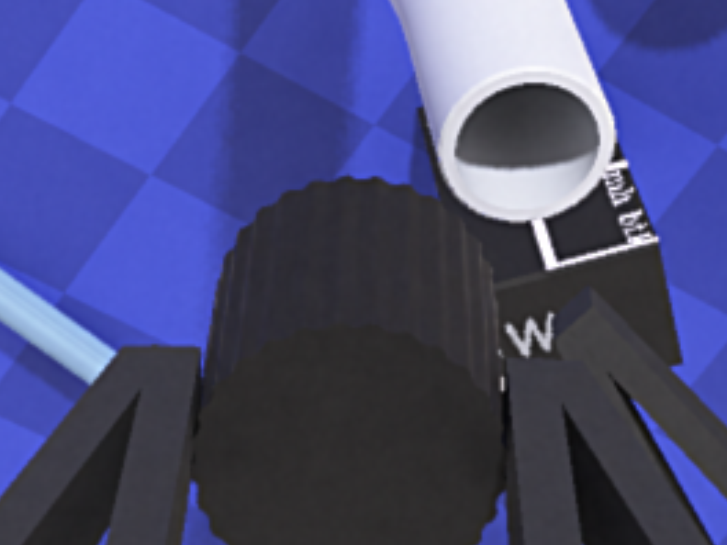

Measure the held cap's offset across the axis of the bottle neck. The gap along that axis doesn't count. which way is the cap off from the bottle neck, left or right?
left
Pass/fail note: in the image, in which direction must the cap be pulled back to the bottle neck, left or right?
Right
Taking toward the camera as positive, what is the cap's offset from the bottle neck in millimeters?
-3 mm
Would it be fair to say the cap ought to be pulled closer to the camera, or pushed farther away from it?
pulled
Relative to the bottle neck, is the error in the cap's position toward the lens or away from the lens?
Away from the lens
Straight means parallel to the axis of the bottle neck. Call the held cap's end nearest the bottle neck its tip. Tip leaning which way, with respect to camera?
Away from the camera.
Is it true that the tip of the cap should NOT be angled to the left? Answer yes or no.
no
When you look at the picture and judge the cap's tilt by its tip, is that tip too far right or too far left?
The tip is too far right.
